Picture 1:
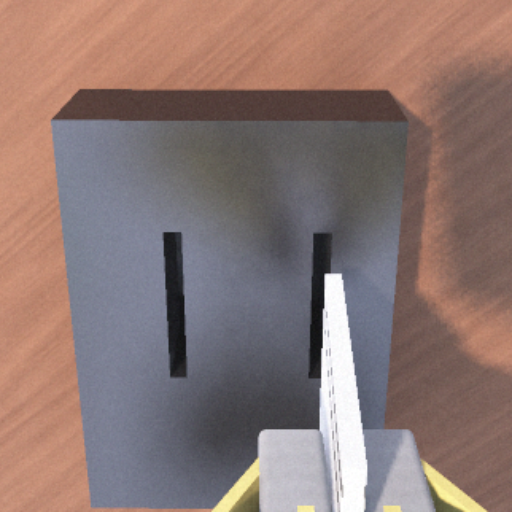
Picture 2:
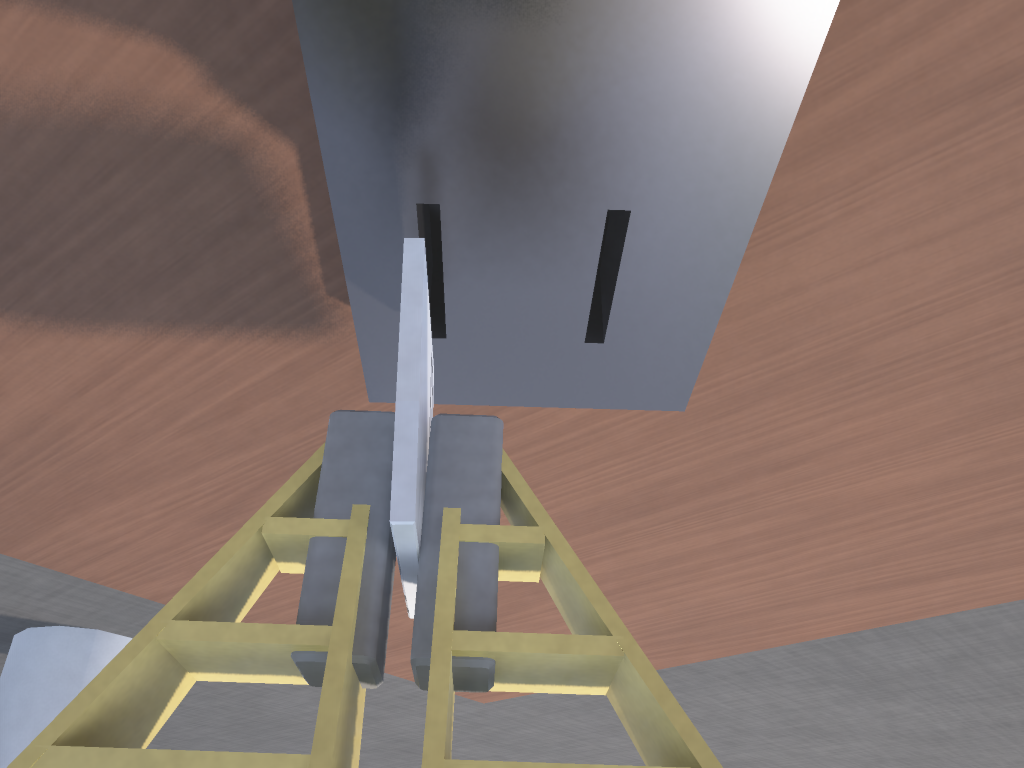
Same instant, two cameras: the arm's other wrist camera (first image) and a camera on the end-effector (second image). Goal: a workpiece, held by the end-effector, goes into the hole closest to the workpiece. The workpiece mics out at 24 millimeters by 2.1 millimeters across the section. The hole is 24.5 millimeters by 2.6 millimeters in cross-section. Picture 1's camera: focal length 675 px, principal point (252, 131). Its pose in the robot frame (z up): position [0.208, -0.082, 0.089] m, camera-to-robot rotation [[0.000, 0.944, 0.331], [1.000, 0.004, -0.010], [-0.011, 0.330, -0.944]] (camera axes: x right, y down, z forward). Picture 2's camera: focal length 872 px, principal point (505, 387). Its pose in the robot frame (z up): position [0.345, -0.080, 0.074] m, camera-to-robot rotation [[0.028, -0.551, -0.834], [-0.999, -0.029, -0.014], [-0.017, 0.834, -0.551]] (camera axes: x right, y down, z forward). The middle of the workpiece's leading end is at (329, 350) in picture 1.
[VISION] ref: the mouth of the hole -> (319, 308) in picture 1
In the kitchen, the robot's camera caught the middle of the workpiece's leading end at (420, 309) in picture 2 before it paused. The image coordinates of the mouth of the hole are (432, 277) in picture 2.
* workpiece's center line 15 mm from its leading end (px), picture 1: (336, 433)
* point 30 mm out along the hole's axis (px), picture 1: (344, 477)
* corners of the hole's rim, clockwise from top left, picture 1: (313, 232), (332, 232), (325, 378), (308, 378)
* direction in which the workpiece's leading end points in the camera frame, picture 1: [0.05, -0.33, 0.94]
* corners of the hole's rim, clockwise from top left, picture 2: (416, 203), (439, 204), (446, 338), (426, 338)
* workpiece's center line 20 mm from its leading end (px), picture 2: (415, 464)
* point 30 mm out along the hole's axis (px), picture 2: (414, 503)
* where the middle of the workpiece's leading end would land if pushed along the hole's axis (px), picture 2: (424, 265)
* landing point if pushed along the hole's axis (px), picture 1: (325, 321)

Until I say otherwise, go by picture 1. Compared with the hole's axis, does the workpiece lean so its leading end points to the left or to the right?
right

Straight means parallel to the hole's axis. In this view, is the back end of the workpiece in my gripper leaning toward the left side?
Yes

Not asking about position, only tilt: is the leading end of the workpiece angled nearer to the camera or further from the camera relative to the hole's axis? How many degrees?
1° further

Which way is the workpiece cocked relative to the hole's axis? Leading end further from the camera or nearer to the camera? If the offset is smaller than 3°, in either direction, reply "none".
none

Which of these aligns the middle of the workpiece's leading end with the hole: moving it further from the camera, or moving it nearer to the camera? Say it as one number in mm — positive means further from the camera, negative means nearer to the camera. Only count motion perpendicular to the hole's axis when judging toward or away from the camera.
-2

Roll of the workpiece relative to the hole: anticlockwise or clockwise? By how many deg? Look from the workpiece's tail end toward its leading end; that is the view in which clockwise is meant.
0°

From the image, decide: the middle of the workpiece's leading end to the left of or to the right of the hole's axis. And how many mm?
1 mm right

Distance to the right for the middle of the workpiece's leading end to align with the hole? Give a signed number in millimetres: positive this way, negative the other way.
-1

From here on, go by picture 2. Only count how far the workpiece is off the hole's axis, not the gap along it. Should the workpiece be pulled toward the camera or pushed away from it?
pushed
